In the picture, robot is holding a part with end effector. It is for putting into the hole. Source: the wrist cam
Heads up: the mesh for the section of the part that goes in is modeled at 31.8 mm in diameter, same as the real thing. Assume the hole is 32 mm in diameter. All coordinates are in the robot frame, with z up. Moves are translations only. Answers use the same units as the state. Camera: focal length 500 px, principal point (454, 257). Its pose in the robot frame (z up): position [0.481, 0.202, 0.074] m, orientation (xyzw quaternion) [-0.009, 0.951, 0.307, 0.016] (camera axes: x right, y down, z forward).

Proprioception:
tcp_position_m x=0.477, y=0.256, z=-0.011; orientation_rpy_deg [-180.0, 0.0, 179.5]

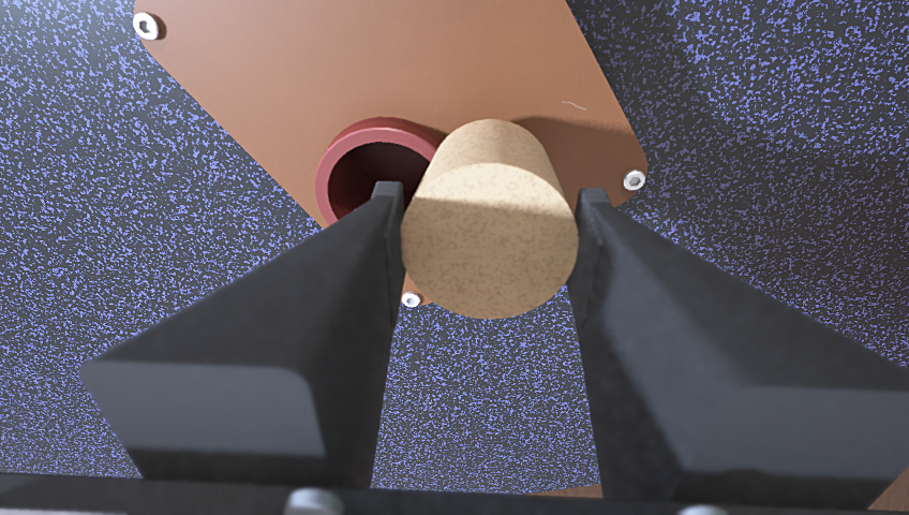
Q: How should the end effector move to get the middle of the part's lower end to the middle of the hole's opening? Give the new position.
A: x=0.504, y=0.265, z=-0.016

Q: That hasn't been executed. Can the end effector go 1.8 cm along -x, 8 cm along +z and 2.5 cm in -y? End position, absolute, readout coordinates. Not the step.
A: x=0.459, y=0.231, z=0.069
